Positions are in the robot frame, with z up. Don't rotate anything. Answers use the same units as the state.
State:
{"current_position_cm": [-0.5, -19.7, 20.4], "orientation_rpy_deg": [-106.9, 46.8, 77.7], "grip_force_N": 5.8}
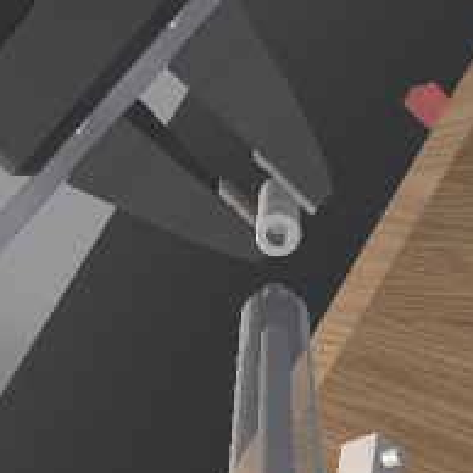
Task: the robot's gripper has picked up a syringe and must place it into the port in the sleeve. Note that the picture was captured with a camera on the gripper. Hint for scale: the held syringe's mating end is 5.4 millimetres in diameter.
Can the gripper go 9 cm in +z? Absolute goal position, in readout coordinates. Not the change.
[-0.5, -19.7, 29.4]
